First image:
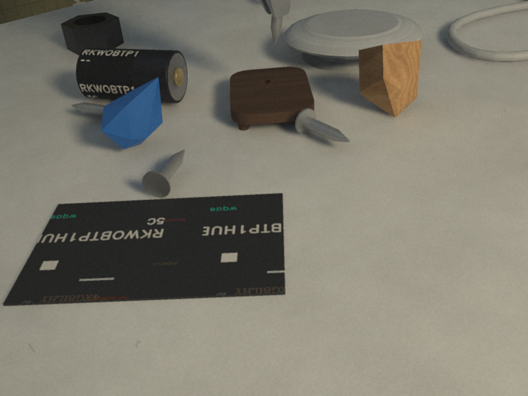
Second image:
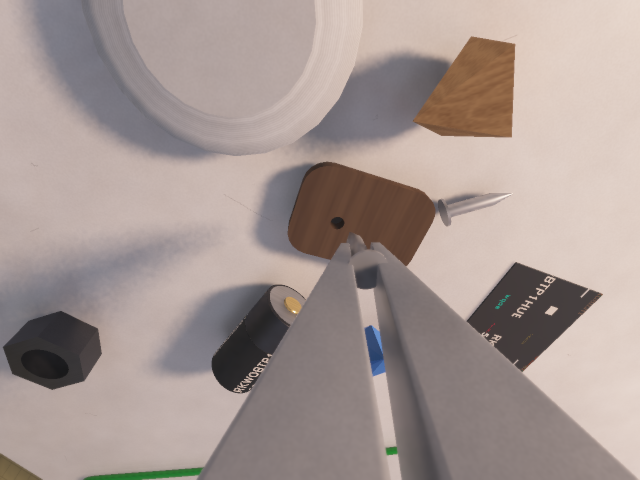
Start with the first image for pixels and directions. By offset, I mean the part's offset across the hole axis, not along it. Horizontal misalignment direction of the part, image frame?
right
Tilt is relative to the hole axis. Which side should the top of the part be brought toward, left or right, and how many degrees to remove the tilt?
Left, 7°
